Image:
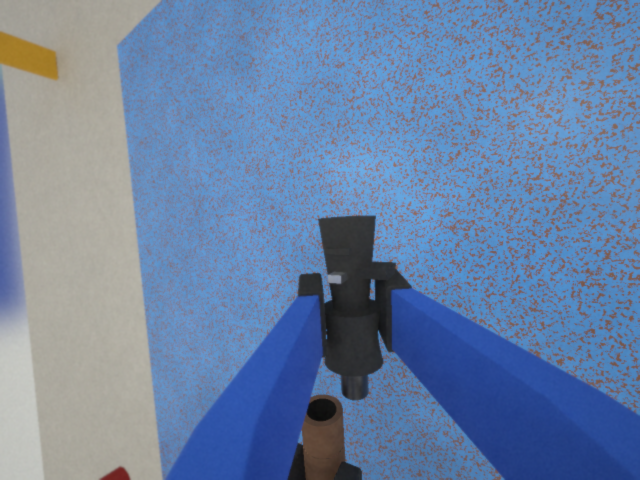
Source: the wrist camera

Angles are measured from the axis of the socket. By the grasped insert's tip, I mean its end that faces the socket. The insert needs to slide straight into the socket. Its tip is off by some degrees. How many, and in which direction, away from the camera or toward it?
5 degrees, toward the camera.
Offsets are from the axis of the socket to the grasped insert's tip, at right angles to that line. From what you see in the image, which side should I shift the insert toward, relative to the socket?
The left
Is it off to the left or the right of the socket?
right
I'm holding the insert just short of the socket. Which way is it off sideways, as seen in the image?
Right.
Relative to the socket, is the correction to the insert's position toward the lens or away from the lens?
Away from the lens
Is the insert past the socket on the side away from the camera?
No
